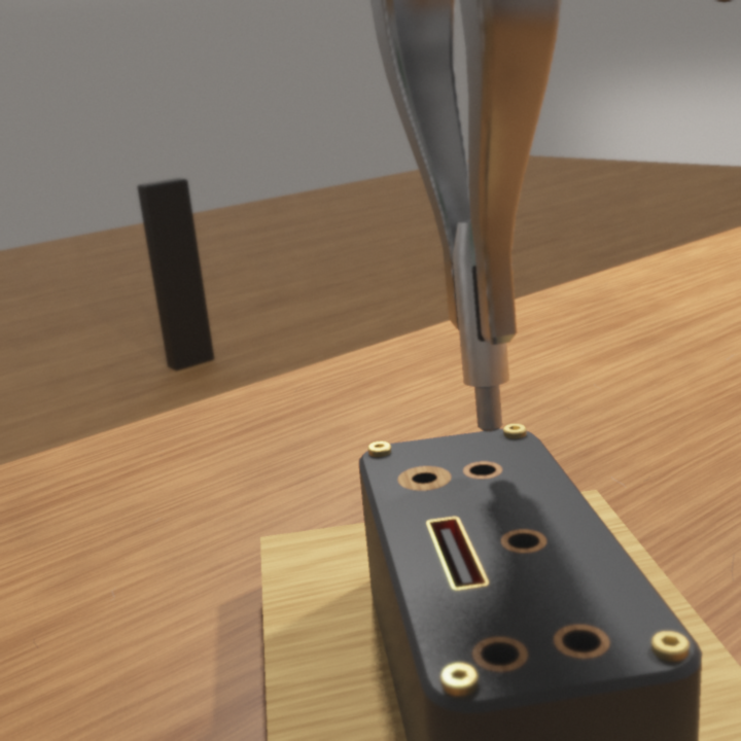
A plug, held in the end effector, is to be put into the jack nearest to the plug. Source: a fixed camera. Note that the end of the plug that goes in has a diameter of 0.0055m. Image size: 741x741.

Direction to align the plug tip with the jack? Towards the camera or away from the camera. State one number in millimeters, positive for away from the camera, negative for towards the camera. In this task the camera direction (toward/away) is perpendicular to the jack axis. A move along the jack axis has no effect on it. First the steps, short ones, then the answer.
Tip at (490, 428), jack at (482, 470)
Gap along the axis ≈ 9.2 mm
Pushed straight in, it lands at (492, 466)
Its miss has a component of 3.0 px away from the camera
Scale that way ≈ 1.98 px/mm
Offset = 3.0 / 1.98 = 1.5 mm
=> -1.5
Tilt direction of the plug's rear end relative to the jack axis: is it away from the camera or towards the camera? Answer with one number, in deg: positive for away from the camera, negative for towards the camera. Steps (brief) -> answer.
If it were straight, the plug would be seen about 66° from end-on
It's seen about 72° from end-on
Its rear end leans 72 - 66 = 6° away from the camera, so its tip points towards the camera
=> +6
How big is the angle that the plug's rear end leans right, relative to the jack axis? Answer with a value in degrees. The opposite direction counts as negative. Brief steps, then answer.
Tip at (490, 428)
10 mm back along its center line: (486, 385)
If it were straight, that would be at (488, 386)
The difference has a component of 1.5 px left
At about 4.65 px/mm, that's 1.5 / 4.65 = 0.3 mm
Its rear end leans asin(0.3 / 10) = 2° that way, so its tip points right
=> -2
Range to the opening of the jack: 20.7 cm
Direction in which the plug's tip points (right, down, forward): [0.11, 0.97, 0.24]
